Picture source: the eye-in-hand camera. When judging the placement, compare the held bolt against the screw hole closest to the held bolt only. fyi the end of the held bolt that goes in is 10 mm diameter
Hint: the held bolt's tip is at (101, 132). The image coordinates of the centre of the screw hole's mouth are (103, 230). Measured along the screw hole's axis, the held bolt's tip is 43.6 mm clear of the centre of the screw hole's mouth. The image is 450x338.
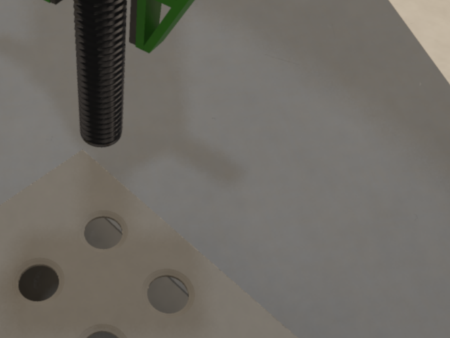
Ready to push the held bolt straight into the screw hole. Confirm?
Yes. It's lined up and straight, so push it straight in.
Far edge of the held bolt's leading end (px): (101, 117)
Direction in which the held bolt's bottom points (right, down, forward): [-0.01, 0.61, 0.80]
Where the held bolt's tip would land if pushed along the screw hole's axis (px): (101, 231)
